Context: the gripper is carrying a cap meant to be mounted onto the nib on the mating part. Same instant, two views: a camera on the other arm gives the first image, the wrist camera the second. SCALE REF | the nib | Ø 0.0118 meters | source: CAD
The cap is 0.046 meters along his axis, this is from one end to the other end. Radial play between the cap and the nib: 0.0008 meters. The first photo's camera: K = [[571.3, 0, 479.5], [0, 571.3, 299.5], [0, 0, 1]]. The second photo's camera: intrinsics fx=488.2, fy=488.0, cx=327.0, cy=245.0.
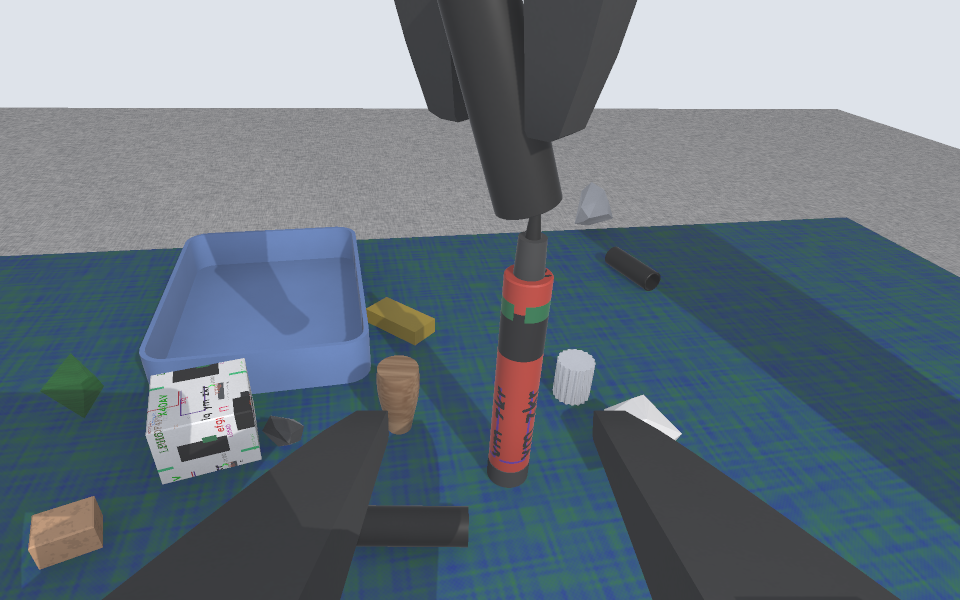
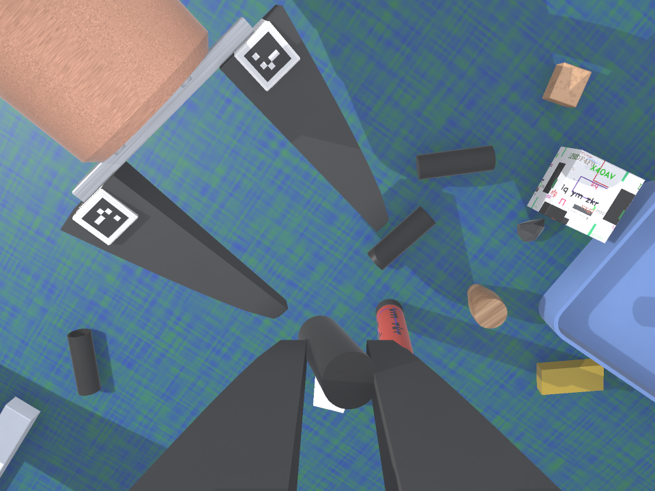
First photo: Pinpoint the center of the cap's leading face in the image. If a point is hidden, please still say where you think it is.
(528, 205)
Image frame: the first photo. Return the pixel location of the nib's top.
(535, 210)
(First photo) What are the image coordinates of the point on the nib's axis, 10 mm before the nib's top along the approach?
(538, 183)
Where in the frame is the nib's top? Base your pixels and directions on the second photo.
(409, 428)
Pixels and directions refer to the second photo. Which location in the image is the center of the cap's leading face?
(319, 336)
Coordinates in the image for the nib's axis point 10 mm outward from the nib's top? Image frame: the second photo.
(412, 443)
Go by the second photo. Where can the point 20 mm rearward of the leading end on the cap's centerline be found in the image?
(331, 352)
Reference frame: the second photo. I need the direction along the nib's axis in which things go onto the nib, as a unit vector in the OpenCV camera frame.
[0.05, -0.26, 0.96]
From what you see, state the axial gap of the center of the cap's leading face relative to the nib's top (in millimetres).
28.4
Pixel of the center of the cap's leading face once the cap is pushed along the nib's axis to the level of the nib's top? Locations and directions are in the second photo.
(324, 306)
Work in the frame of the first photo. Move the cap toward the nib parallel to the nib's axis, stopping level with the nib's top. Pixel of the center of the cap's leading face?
(517, 312)
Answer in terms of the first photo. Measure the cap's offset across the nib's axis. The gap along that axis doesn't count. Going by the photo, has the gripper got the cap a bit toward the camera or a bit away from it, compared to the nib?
A bit toward the camera, 67.5 mm.
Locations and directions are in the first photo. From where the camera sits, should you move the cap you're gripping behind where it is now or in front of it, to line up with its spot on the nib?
Behind
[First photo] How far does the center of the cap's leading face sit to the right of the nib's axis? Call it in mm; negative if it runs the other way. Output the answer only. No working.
-2.2
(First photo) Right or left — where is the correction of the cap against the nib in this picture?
Right
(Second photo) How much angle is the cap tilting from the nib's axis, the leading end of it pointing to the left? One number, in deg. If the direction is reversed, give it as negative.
15
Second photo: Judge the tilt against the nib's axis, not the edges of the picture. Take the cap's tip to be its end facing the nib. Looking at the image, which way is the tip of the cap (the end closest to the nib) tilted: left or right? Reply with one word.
left
